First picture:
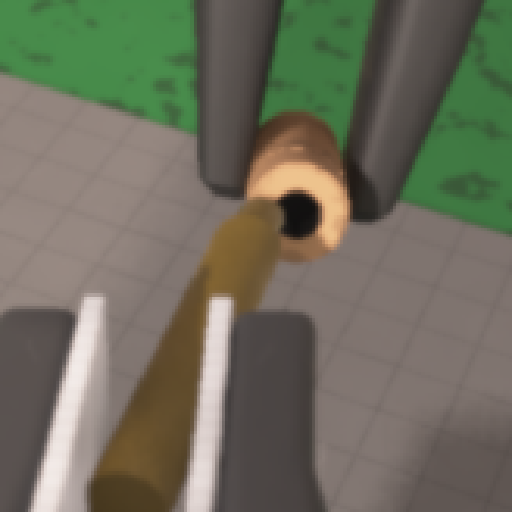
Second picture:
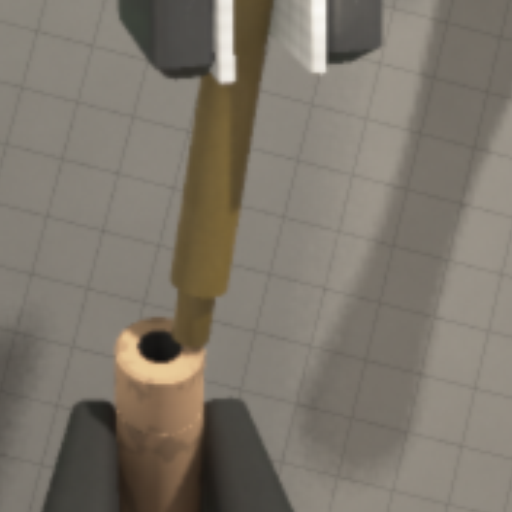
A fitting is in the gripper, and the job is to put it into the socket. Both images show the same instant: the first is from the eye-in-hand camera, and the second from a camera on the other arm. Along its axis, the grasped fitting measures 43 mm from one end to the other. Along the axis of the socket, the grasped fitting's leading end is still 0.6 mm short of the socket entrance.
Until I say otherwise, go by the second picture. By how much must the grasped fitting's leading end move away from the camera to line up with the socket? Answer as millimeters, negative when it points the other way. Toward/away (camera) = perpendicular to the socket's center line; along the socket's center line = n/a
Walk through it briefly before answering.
The second picture: tip at (190, 337), socket at (159, 346)
The first picture: tip at (261, 215), socket at (297, 214)
Let g be the gap along the axis, d the offset away from the second picture's camera, and s the offset to the right in the second picture
s ≈ 2.9 mm
In the second picture it looks 0.9 mm out along the axis: 0.72 g + 0.69 d - 0.01 s = 0.9
In the first picture it looks -0.1 mm out along the axis: 0.25 g + 0.92 d - 0.3 s = -0.1
Solving: g = 0.7 mm, d = 0.7 mm
Final answer: -0.7
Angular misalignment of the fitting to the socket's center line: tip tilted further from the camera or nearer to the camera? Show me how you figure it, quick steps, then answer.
If it were straight, the fitting would be seen about 47° from end-on
It's seen about 62° from end-on
Its rear end leans 62 - 47 = 15° further from the camera, so its tip points nearer to the camera
Final answer: Nearer
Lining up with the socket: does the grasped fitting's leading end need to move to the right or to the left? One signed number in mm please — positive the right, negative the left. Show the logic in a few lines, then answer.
Tip at (190, 337), socket at (159, 346)
Gap along the axis ≈ 0.6 mm
Pushed straight in, it lands at (189, 342)
Its miss has a component of 30.1 px to the right
Scale that way ≈ 10.23 px/mm
Offset = 30.1 / 10.23 = 2.9 mm
Final answer: -2.9
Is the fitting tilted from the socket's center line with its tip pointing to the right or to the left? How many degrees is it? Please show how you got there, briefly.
Tip at (190, 337)
30 mm back along its center line: (236, 43)
If it were straight, that would be at (194, 74)
The difference has a component of 43.9 px to the right
At about 10.88 px/mm, that's 43.9 / 10.88 = 4.0 mm
Its rear end leans asin(4.0 / 30) = 8° that way, so its tip points to the left
Final answer: 8° left
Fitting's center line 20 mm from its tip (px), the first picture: (206, 333)
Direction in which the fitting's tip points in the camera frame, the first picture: [0.15, -0.37, 0.92]
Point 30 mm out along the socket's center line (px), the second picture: (161, 83)
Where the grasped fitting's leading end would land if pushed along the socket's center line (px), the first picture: (261, 213)
